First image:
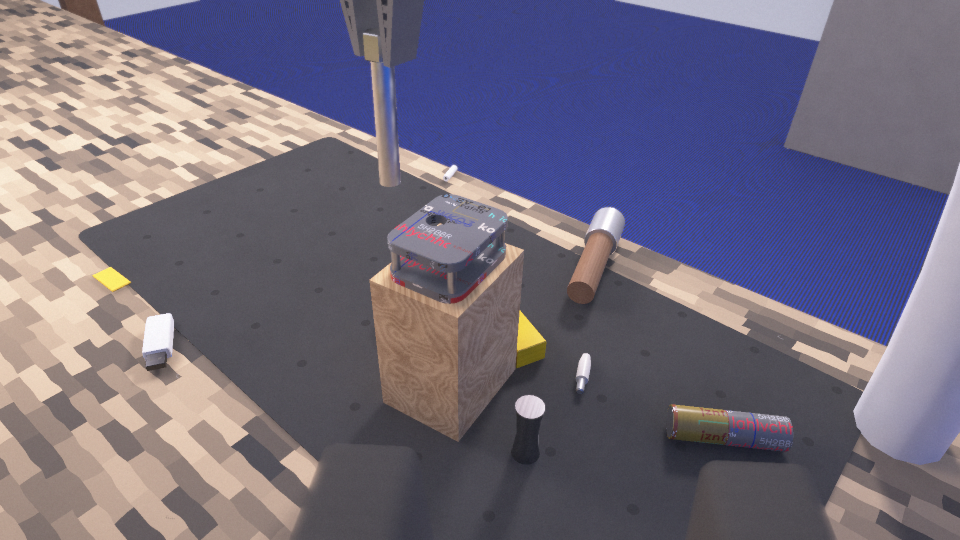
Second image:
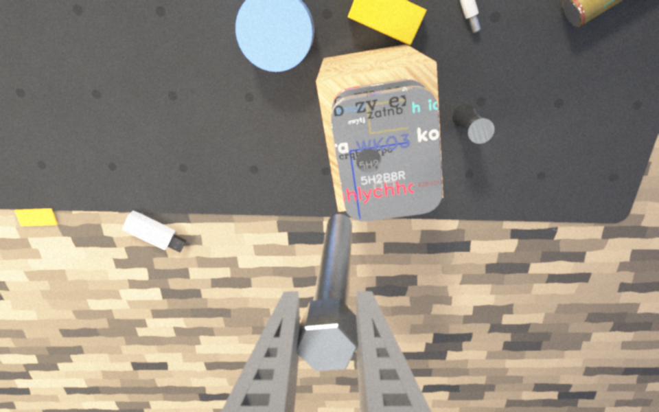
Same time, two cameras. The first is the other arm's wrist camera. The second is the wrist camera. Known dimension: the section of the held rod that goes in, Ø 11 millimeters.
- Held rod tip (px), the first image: (390, 182)
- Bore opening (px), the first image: (436, 220)
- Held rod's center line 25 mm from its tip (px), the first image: (387, 136)
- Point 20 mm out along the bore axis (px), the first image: (435, 188)
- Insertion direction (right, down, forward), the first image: [-0.02, 0.80, 0.60]
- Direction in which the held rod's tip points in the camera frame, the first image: [-0.02, 0.84, 0.55]
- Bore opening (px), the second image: (368, 160)
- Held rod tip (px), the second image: (339, 225)
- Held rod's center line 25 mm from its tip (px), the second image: (336, 254)
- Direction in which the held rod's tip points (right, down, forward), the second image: [0.06, -0.37, 0.93]
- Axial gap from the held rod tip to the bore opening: 27 mm
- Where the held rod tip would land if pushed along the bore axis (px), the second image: (339, 199)
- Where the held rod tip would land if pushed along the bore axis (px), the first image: (393, 225)
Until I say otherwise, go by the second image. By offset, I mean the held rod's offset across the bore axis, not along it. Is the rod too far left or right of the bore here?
left
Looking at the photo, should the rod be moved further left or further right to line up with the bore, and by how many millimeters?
Further right, 15 mm
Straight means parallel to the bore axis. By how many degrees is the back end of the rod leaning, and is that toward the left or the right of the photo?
2°, toward the left.
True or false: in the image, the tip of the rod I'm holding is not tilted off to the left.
True
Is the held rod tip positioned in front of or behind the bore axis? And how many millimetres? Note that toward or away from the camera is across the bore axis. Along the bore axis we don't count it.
18 mm behind
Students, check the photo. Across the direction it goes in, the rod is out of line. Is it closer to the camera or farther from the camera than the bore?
Farther
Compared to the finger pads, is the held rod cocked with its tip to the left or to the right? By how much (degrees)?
4° right
